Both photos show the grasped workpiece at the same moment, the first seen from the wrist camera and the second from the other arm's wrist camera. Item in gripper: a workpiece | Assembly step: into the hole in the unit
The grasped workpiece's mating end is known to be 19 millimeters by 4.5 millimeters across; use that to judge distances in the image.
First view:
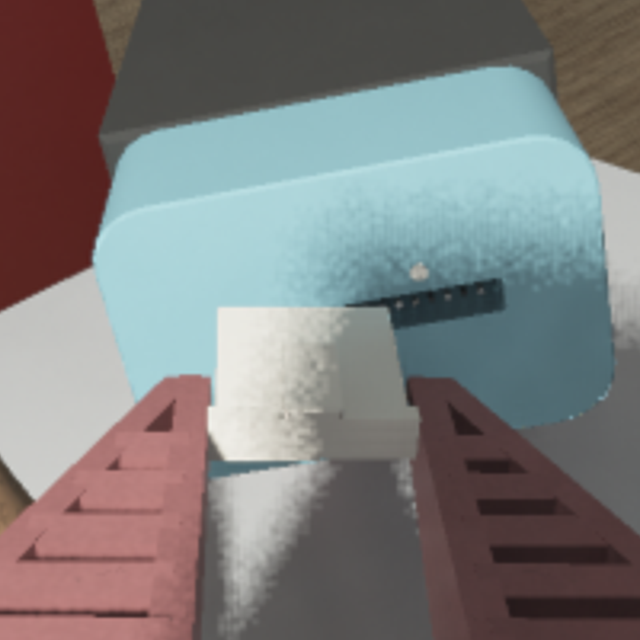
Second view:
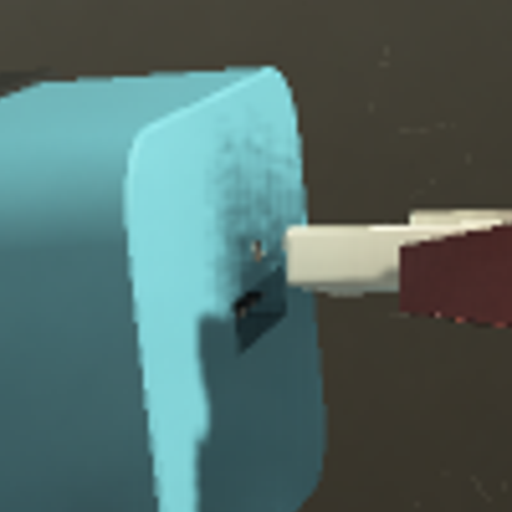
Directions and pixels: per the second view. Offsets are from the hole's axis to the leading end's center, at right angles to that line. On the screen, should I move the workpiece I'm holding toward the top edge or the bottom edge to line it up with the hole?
bottom
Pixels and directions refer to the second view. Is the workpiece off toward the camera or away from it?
toward
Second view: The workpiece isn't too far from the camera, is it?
No, it isn't.
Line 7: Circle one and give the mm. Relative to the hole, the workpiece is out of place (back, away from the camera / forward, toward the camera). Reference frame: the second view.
Forward, toward the camera, 15 mm
